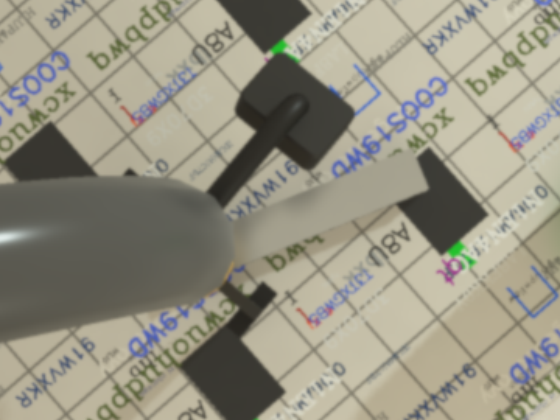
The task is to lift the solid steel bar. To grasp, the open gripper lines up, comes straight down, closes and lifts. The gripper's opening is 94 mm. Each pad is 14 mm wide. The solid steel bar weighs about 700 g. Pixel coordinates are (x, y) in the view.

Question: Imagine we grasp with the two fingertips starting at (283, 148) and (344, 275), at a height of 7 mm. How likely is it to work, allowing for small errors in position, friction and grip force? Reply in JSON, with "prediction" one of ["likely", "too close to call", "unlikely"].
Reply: {"prediction": "likely"}
